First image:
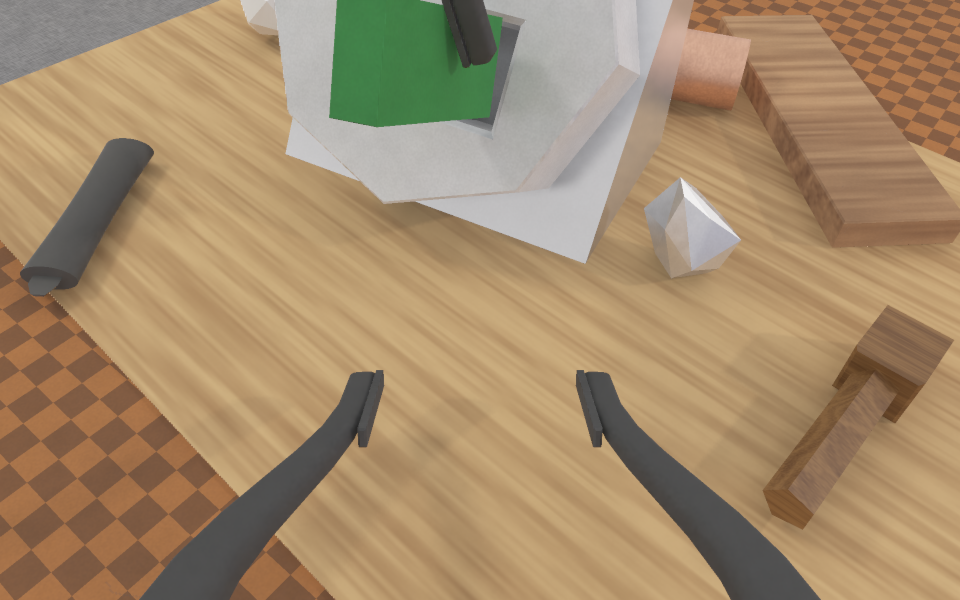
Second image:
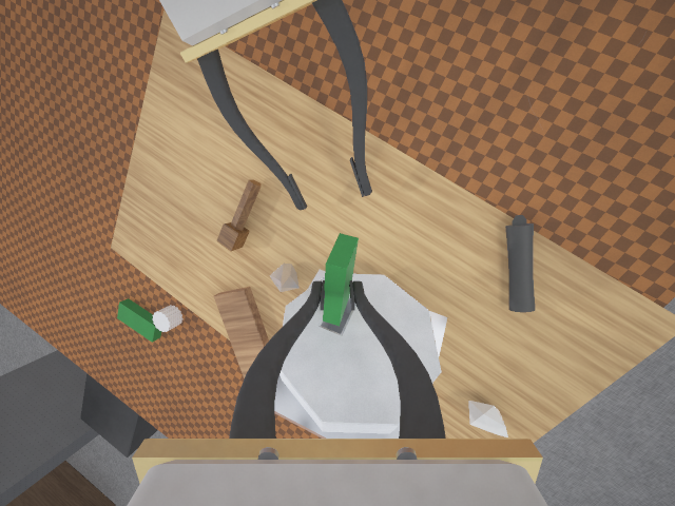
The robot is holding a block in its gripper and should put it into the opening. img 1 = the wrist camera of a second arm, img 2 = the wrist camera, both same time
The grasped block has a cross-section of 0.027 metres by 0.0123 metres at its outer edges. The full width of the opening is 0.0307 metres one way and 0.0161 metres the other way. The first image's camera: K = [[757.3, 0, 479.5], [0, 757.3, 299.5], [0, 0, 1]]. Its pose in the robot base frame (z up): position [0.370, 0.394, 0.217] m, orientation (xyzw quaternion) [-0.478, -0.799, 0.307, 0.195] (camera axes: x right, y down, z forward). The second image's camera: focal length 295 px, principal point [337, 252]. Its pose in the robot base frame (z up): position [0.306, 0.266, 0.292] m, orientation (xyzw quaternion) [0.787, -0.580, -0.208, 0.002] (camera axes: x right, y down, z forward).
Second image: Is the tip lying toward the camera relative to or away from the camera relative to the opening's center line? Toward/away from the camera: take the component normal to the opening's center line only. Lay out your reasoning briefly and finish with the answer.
The second image: tip at [336, 308], opening at [339, 311]
The first image: tip at [476, 65], opening at [478, 72]
Let g be the gap along the axis, d the offset away from the second image's camera, and s the offset to the right in the second image
s ≈ -2.0 mm
In the second image it looks 2.1 mm out along the axis: 0.47 g + 0.88 d + 0.01 s = 2.1
In the first image it looks 1.1 mm out along the axis: 0.39 g - 0.31 d + 0.87 s = 1.1
Solving: g = 6.5 mm, d = -1.0 mm
So: toward
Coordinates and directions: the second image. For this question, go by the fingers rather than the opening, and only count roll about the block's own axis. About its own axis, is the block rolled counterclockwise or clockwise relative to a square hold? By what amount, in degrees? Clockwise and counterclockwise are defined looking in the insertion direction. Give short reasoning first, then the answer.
Across its tip, its midline runs from [328, 306] to [344, 310]
Square in the fingers, that would run from [328, 308] to [344, 308]
So it's rolled about 17° clockwise
So: clockwise, 17 deg
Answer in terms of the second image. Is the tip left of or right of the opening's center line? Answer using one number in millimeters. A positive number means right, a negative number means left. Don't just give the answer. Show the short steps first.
Tip at [336, 308], opening at [339, 311]
Gap along the axis ≈ 6.4 mm
Pushed straight in, it lands at [336, 312]
Its miss has a component of 2.6 px left
Scale that way ≈ 1.33 px/mm
Offset = 2.6 / 1.33 = 2.0 mm
So: -2.0
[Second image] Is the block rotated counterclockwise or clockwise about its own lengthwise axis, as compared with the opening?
counterclockwise
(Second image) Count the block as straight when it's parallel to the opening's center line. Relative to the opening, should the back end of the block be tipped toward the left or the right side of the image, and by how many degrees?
Toward the left side, 2 degrees
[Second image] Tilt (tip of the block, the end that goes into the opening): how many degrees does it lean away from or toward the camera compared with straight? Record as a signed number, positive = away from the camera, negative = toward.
-4°
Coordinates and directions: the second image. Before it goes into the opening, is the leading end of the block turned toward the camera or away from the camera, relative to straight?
toward
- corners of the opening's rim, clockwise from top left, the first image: [468, 11], [518, 24], [489, 131], [441, 116]
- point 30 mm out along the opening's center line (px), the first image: [434, 60]
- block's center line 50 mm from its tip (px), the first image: [385, 59]
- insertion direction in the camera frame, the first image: [0.38, -0.17, 0.91]
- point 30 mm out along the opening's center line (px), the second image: [340, 290]
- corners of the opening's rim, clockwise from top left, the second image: [337, 291], [356, 299], [340, 333], [320, 324]
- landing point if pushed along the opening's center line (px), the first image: [485, 67]
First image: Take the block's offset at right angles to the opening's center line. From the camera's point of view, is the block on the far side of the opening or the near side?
The near side
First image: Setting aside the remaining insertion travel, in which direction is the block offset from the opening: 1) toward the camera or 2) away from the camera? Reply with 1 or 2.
1
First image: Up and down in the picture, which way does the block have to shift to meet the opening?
Down
